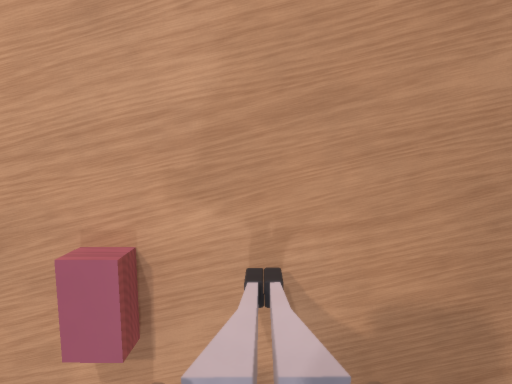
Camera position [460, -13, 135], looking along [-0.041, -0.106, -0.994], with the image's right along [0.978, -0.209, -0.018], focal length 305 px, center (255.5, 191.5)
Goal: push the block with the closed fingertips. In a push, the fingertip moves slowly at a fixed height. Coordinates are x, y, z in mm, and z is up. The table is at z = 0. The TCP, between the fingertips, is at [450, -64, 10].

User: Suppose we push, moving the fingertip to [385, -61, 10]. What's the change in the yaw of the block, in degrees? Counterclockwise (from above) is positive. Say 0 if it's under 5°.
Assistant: 0
